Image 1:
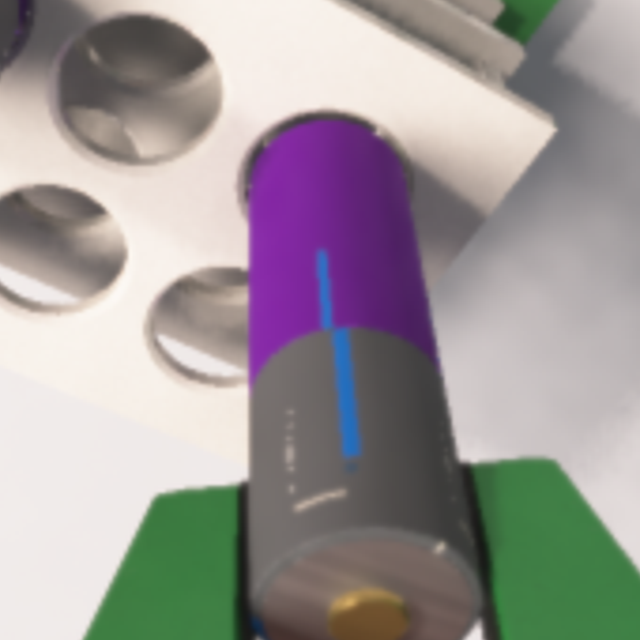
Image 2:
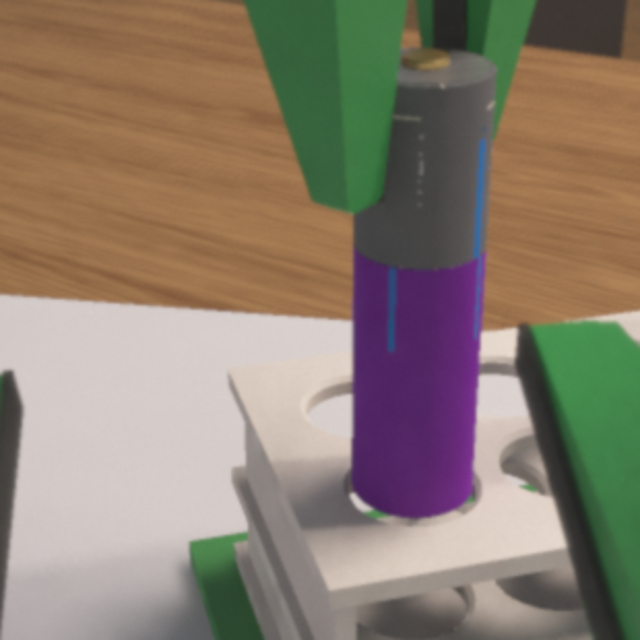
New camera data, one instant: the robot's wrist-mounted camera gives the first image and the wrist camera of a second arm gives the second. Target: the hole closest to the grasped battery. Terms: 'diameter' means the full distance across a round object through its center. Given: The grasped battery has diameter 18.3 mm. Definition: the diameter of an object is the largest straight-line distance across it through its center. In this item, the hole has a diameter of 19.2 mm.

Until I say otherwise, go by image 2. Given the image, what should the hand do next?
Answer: It's lined up and straight, so slide it straight in.
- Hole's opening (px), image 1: [325, 187]
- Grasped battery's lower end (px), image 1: [327, 187]
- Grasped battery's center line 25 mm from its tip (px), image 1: [338, 311]
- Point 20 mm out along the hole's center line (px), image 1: [333, 283]
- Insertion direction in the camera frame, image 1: [-0.07, -0.65, 0.76]
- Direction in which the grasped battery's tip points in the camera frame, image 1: [-0.08, -0.65, 0.76]
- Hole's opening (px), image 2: [412, 485]
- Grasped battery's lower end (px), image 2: [411, 484]
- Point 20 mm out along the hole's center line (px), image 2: [416, 369]
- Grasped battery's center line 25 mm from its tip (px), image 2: [416, 338]
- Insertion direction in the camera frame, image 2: [0.01, 0.90, 0.43]
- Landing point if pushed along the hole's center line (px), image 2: [411, 485]
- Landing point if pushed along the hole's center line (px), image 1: [327, 186]
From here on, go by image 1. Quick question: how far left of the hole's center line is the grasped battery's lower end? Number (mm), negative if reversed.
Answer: -0.2
